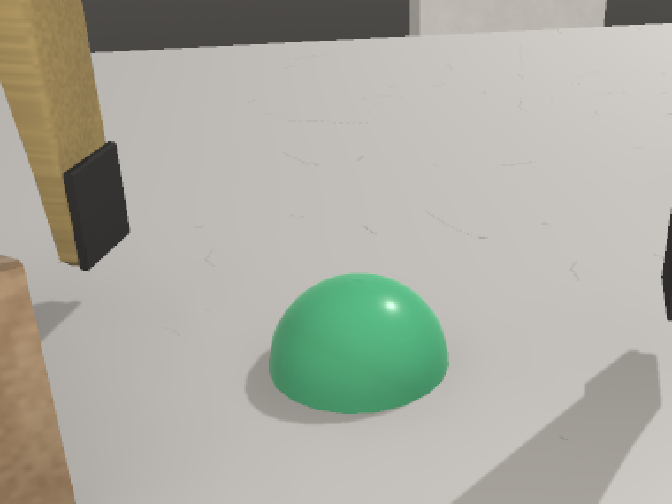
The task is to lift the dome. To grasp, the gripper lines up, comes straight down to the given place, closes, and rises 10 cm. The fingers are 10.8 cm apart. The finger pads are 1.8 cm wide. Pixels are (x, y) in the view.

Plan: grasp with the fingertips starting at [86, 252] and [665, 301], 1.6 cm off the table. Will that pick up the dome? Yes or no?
No
